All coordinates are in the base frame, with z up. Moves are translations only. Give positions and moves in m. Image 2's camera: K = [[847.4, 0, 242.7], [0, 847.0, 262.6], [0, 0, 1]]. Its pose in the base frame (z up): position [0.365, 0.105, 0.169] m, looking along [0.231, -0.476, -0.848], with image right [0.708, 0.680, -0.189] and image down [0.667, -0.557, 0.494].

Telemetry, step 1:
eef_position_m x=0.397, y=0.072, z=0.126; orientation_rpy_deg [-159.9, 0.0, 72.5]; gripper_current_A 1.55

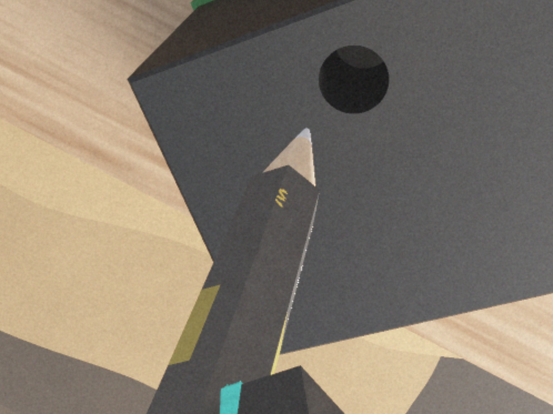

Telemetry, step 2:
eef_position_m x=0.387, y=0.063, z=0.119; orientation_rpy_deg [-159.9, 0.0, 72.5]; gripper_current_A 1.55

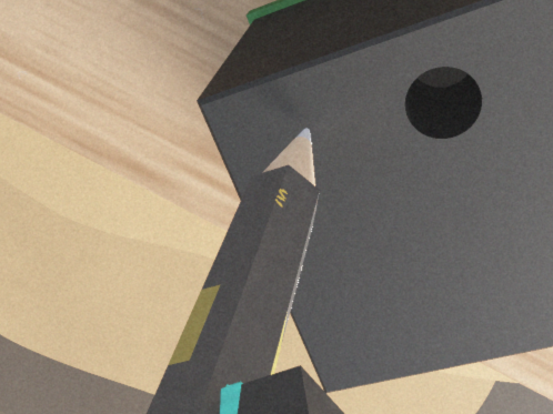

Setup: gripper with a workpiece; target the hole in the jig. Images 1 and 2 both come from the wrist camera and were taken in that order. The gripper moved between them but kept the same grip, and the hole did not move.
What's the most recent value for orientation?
[-159.9, 0.0, 72.5]

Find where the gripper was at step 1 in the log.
x=0.397, y=0.072, z=0.126

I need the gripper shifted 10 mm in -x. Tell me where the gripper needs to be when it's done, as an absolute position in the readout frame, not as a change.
x=0.377, y=0.063, z=0.119
